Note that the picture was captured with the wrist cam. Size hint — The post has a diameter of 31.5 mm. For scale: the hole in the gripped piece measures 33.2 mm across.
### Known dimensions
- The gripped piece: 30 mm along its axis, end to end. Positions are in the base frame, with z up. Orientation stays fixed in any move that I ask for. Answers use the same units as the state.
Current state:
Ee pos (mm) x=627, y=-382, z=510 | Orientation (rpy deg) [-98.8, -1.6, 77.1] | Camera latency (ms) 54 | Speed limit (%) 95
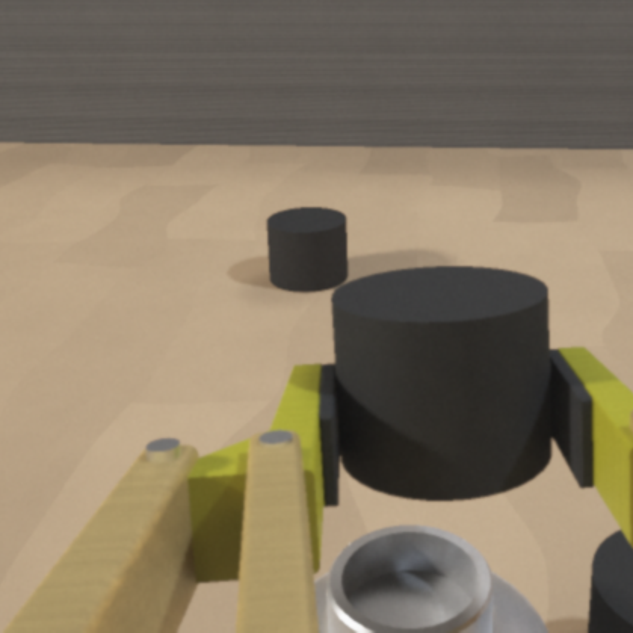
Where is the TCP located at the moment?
x=627, y=-382, z=510

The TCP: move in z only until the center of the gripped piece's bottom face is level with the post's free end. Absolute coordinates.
x=627, y=-382, z=483

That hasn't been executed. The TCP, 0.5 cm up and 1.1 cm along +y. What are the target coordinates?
x=627, y=-371, z=515
